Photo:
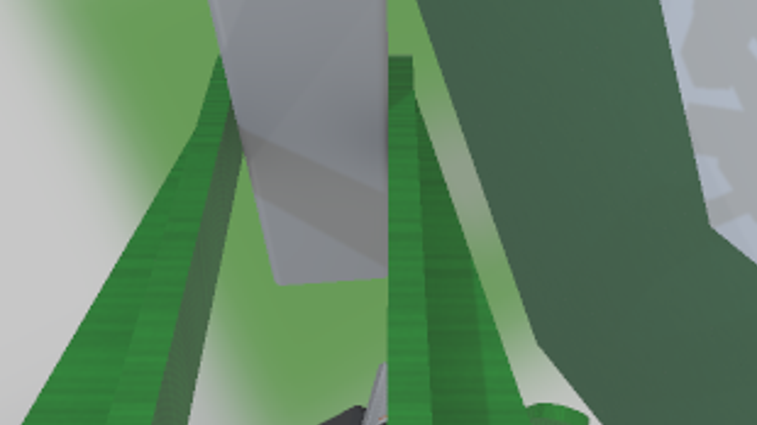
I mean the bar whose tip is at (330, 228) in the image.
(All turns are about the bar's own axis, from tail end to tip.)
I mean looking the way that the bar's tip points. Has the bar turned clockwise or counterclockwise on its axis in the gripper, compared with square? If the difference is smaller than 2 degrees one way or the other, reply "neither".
Counterclockwise

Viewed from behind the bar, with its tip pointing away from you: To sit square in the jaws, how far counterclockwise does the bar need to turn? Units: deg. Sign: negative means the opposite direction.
-4

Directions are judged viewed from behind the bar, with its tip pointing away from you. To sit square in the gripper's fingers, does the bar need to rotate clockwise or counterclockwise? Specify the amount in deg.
4 degrees clockwise
